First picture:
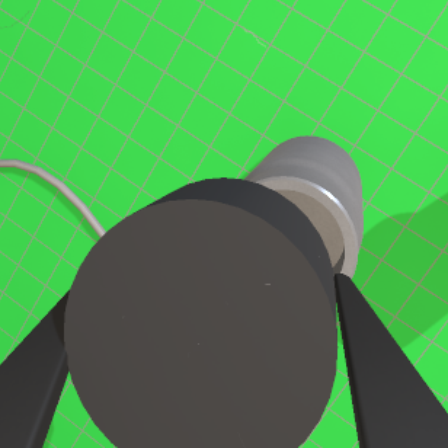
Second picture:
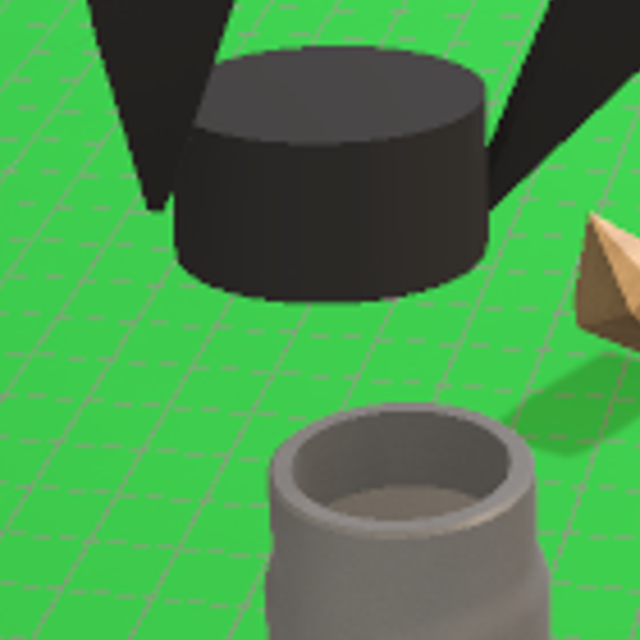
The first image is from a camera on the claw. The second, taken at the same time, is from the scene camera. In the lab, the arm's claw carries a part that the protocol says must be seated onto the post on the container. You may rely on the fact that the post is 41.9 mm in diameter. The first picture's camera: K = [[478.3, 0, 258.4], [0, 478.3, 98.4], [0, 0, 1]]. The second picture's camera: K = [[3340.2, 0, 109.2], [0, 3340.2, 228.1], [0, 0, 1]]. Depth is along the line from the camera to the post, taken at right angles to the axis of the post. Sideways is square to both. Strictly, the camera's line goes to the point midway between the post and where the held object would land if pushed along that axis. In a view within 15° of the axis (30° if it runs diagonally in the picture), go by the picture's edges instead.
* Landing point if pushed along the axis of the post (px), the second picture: (343, 459)
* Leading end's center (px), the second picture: (330, 248)
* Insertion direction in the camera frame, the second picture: [0.08, 0.90, 0.43]
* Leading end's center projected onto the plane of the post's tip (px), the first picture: (259, 229)
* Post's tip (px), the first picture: (285, 247)
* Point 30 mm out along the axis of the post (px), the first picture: (266, 295)
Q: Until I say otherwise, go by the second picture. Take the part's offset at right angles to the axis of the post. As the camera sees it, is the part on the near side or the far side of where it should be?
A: the far side
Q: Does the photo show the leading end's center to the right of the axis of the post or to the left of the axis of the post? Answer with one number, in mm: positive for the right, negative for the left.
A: -8.9
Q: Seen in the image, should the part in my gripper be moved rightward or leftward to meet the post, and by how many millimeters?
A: Rightward, 8.9 mm
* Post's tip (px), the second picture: (400, 464)
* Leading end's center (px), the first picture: (226, 285)
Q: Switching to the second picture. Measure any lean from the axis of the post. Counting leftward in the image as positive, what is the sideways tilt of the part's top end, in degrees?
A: -2°
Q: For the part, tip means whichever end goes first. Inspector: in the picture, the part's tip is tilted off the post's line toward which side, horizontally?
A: Left
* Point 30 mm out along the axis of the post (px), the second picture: (392, 293)
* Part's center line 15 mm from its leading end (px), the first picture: (209, 315)
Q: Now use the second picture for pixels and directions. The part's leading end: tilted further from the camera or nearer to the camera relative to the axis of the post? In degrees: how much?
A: 6° nearer
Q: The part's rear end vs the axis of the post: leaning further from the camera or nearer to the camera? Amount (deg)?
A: 6° further
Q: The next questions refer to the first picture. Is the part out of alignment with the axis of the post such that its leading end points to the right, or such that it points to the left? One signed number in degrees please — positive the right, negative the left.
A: -1
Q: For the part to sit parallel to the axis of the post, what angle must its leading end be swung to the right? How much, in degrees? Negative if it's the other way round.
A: +1
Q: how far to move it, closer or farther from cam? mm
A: farther, 1.2 mm
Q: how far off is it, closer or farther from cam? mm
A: closer, 1.2 mm
